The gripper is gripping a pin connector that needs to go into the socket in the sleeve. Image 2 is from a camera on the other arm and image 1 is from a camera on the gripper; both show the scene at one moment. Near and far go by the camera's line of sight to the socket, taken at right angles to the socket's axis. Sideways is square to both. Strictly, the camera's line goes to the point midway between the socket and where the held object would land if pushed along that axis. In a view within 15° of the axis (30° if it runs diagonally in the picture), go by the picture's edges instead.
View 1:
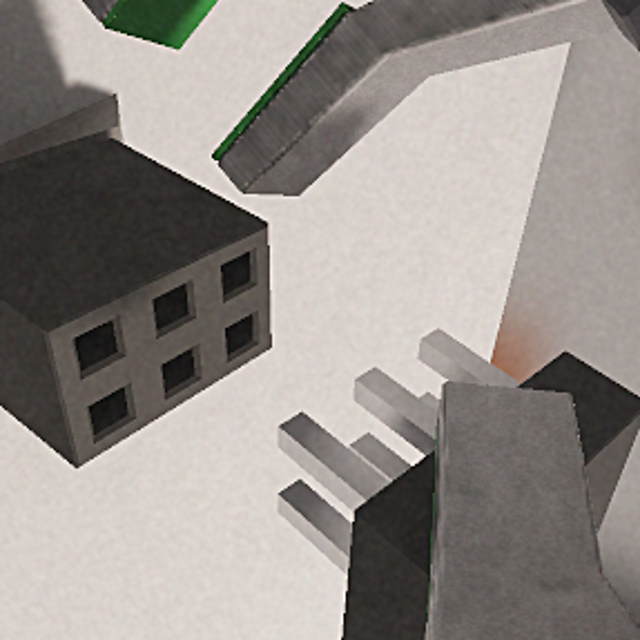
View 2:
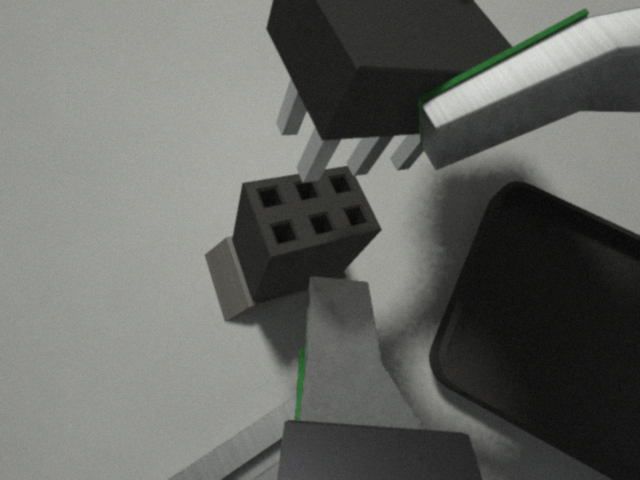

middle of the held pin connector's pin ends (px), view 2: (345, 147)

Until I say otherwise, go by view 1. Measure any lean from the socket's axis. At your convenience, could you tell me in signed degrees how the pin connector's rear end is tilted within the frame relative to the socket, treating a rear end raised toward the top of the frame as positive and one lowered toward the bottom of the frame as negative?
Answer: -5°
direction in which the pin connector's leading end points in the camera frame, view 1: [-0.75, -0.49, 0.45]
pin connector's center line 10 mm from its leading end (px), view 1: (416, 459)
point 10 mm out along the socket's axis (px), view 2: (324, 187)
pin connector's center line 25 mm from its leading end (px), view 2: (405, 43)
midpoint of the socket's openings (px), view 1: (178, 341)
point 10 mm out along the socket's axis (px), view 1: (225, 372)
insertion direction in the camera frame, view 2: [-0.28, 0.44, 0.85]

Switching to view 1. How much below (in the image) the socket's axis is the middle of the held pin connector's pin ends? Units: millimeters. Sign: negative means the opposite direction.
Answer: -5.1

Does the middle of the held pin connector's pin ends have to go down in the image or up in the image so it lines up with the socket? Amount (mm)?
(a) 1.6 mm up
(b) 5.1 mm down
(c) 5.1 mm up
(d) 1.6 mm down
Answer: b

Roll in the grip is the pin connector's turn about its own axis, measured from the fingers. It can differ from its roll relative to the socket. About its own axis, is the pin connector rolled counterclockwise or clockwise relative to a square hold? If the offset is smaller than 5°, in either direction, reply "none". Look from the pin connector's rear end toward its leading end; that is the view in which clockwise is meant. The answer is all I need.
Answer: none
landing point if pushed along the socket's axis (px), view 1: (197, 311)
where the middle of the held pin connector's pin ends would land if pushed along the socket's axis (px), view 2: (307, 218)

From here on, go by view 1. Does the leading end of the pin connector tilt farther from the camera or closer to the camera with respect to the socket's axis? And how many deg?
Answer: farther, 1°
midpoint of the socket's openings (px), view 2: (314, 206)
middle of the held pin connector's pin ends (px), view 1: (361, 416)
